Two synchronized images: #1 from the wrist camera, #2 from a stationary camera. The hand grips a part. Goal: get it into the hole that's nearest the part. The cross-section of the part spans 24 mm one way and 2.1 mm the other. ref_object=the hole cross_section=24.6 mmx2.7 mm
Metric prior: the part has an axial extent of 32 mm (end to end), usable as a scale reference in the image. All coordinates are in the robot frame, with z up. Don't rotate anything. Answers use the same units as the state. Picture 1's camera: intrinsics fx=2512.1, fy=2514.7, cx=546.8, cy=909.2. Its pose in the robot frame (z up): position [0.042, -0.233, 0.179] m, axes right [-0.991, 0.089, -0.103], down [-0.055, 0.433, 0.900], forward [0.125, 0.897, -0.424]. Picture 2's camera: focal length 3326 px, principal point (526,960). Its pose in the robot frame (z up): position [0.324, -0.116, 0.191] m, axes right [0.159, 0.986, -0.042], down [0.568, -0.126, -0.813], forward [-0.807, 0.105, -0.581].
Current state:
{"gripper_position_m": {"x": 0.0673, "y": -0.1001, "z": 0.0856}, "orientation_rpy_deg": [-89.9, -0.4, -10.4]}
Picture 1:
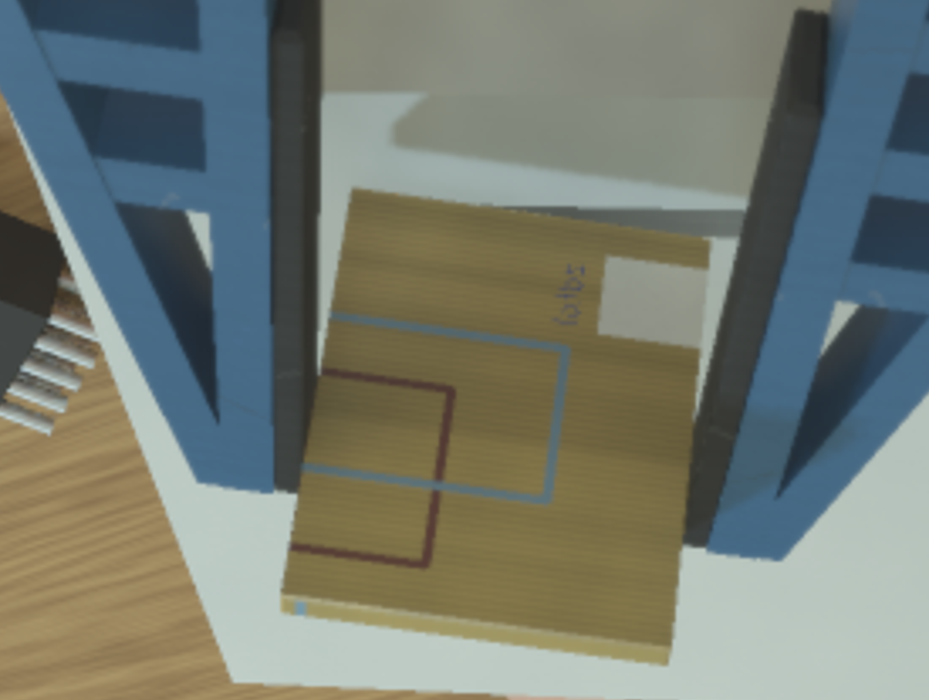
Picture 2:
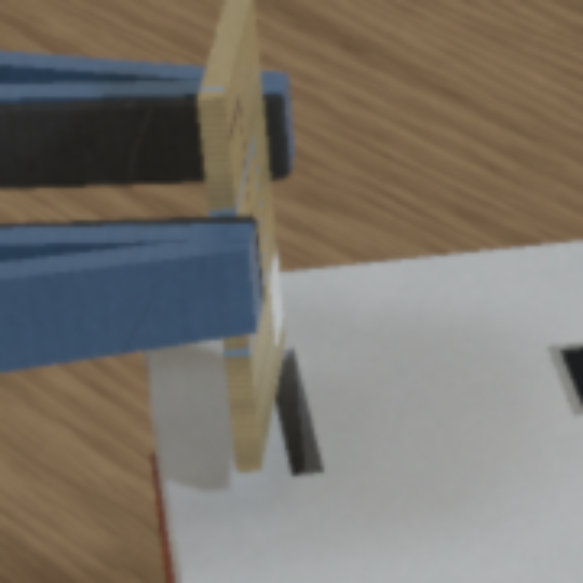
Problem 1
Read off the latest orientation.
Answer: [-89.9, -0.4, -10.4]
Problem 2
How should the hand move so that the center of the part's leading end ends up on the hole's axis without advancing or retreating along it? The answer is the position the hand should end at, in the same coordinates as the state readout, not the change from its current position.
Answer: {"x": 0.0630, "y": -0.0972, "z": 0.0856}
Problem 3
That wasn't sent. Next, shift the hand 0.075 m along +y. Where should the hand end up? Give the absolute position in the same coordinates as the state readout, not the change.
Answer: {"x": 0.0673, "y": -0.0251, "z": 0.0856}
